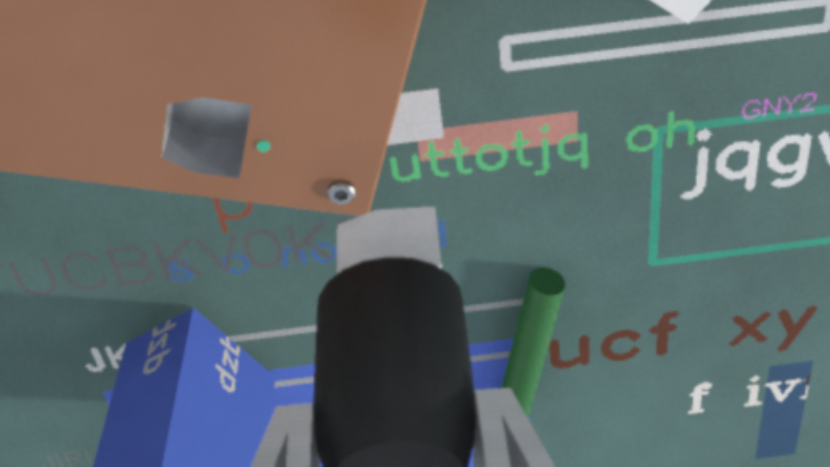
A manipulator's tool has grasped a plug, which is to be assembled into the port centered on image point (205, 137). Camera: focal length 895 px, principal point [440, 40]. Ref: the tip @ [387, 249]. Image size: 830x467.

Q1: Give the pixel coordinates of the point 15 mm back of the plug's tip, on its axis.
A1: [392, 351]

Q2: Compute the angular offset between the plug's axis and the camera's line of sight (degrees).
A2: 47

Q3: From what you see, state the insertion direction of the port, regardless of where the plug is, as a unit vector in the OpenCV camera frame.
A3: [-0.08, -0.53, 0.84]

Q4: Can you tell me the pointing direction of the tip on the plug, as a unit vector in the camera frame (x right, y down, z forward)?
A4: [-0.08, -0.56, 0.83]

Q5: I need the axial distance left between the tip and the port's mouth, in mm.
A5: 29.9

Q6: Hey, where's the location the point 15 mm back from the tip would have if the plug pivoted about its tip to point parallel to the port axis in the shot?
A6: [391, 348]

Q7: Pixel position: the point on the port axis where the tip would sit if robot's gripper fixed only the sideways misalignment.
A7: [171, 286]

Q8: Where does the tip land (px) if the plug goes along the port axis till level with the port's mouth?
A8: [381, 106]

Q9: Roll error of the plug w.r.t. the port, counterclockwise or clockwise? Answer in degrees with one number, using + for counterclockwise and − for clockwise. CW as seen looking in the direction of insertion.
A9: 14

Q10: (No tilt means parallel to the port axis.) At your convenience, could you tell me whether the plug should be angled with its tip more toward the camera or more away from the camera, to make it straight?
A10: Away

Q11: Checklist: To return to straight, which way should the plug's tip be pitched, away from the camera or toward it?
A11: The tip should be pitched 2° away from the camera.

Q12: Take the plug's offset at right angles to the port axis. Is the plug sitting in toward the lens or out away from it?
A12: in

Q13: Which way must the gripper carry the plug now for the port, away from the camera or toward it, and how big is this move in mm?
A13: Away from the camera, 8.6 mm.
